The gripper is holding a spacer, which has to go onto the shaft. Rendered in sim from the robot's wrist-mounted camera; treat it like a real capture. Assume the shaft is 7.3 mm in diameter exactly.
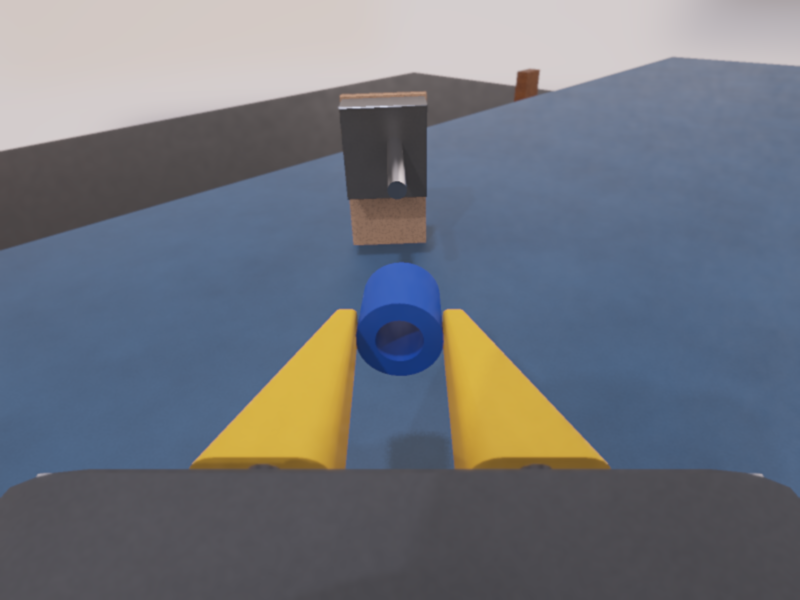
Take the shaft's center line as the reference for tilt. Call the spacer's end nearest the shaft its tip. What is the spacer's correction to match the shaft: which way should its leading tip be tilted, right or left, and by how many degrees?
Left, 3 degrees
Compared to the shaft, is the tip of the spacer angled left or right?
Right.
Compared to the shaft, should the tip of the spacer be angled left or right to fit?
Left.
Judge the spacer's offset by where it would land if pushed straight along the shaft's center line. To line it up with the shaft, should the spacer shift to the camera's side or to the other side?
the camera's side
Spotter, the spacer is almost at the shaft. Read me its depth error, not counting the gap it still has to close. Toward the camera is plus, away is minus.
-0.8 mm
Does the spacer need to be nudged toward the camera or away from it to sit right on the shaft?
Toward it
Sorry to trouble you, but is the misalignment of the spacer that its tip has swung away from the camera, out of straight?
Yes
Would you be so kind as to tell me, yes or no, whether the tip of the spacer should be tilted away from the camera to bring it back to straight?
No
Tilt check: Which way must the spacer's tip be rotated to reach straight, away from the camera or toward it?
The tip must be rotated 4° toward the camera.
